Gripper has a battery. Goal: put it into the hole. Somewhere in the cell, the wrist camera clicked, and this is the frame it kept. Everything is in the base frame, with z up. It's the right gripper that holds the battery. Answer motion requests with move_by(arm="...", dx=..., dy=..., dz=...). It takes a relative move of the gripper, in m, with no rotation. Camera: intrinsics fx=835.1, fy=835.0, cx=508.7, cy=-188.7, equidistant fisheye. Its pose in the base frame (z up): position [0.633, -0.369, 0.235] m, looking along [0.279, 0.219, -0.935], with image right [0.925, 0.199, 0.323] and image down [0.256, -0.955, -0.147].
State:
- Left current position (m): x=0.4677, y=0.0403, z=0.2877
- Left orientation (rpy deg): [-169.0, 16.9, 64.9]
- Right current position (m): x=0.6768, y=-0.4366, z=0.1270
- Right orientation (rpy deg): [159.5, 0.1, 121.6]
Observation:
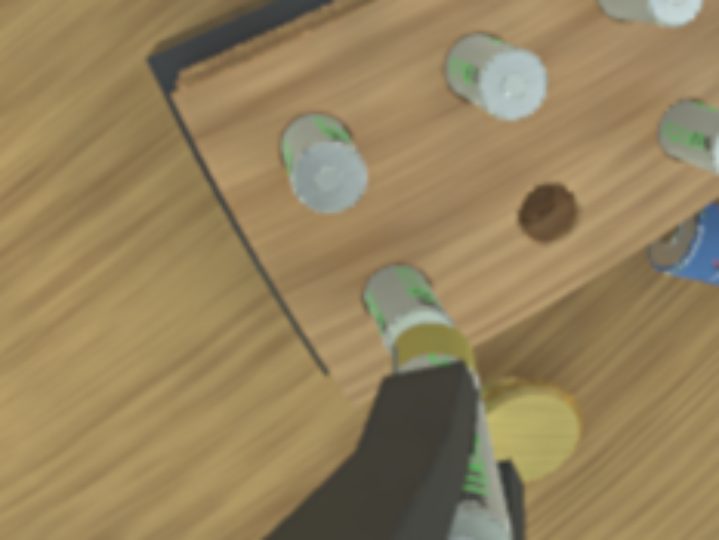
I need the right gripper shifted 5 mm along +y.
move_by(arm="right", dx=0.0000, dy=0.0050, dz=0.0000)

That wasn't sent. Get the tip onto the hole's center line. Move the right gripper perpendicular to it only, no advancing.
move_by(arm="right", dx=0.0349, dy=0.0182, dz=0.0000)
